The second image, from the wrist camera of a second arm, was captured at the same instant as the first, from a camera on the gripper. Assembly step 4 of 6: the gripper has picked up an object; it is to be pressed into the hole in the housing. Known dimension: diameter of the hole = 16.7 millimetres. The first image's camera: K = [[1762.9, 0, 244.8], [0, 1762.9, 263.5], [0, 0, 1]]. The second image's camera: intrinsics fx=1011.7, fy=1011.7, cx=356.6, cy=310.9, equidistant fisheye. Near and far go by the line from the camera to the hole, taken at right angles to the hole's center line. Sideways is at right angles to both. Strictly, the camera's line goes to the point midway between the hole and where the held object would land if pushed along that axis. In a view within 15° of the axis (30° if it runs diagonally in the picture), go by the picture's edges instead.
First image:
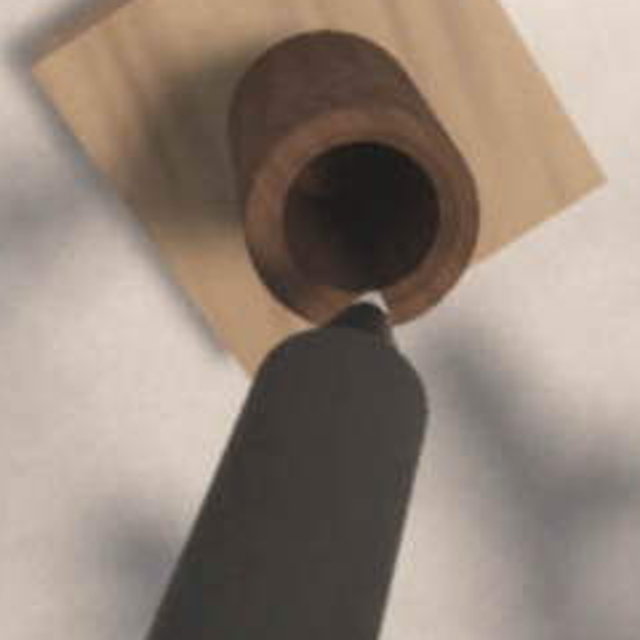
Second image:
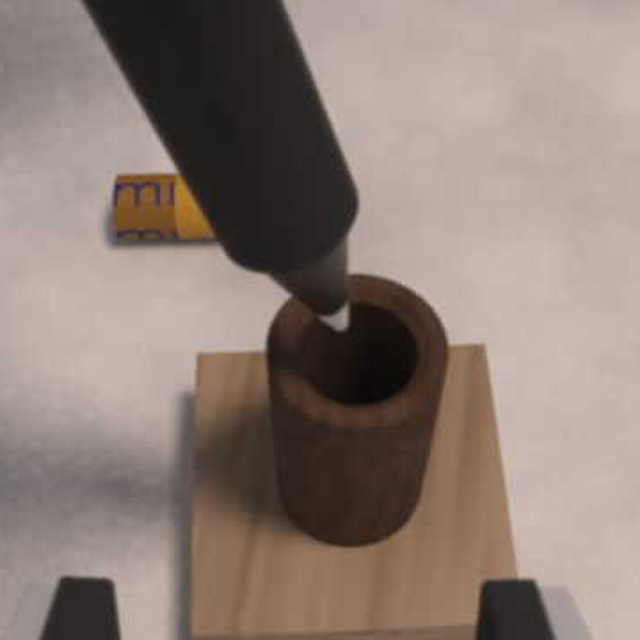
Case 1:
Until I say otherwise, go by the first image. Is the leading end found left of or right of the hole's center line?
left
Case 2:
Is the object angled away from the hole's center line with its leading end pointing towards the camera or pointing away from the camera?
towards
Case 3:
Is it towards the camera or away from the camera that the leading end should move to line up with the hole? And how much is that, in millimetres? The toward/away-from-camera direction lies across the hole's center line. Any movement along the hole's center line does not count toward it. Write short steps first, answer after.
The first image: leading end at (373, 298), hole at (362, 222)
The second image: leading end at (341, 325), hole at (357, 345)
Let g be the gap along the axis, d the offset away from the first image's camera, and s the offset to the right in the first image
s ≈ -1.7 mm
In the first image it looks 7.3 mm out along the axis: 0.31 g + 0.95 d + 0.01 s = 7.3
In the second image it looks 2.4 mm out along the axis: 0.54 g - 0.84 d - 0.09 s = 2.4
Solving: g = 10.7 mm, d = 4.2 mm
=> 4.2 mm towards
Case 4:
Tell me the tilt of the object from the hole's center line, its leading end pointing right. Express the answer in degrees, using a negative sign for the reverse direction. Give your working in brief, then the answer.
Leading end at (373, 298)
50 mm back along its center line: (278, 597)
If it were straight, that would be at (456, 526)
The difference has a component of 193.7 px left
At about 13.72 px/mm, that's 193.7 / 13.72 = 14.1 mm
Its rear end leans asin(14.1 / 50) = 16° that way, so its leading end points right
=> 16
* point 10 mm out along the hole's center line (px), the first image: (374, 251)
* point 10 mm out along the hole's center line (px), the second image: (360, 302)
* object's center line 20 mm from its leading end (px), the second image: (291, 223)
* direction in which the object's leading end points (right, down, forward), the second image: [0.25, 0.56, 0.79]
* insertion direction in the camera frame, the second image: [-0.03, 0.57, 0.82]
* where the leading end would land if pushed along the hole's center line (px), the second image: (339, 370)
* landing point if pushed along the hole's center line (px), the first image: (360, 264)
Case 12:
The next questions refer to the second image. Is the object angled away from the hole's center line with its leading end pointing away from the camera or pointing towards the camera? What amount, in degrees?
0°
